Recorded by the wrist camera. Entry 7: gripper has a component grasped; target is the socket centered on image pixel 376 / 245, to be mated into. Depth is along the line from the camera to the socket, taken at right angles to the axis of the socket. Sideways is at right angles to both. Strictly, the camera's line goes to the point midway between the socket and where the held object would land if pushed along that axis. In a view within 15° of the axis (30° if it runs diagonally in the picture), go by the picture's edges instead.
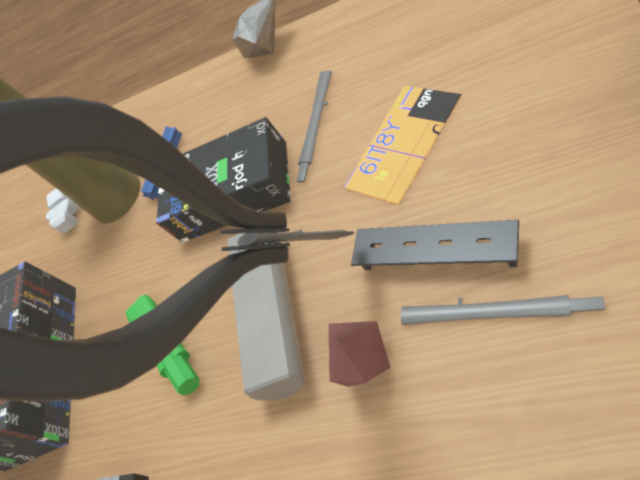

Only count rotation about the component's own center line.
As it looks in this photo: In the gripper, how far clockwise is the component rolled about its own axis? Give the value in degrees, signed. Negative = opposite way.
-16

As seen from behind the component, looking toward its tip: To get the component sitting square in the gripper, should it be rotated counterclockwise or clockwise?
clockwise

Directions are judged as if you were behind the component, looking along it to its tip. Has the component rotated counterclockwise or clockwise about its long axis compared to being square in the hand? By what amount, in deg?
16 degrees counterclockwise

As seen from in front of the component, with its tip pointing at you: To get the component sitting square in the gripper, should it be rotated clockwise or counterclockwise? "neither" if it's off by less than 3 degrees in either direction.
counterclockwise
